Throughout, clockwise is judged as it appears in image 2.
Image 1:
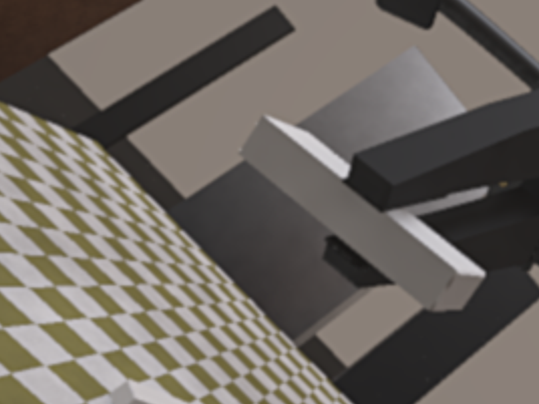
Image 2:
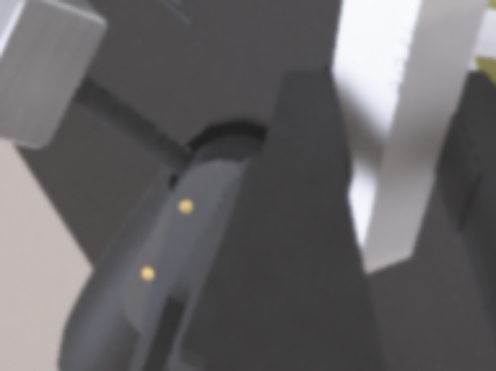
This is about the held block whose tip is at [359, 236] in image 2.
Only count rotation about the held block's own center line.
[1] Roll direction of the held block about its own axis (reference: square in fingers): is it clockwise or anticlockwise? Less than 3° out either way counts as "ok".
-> anticlockwise

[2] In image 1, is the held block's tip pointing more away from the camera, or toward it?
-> toward
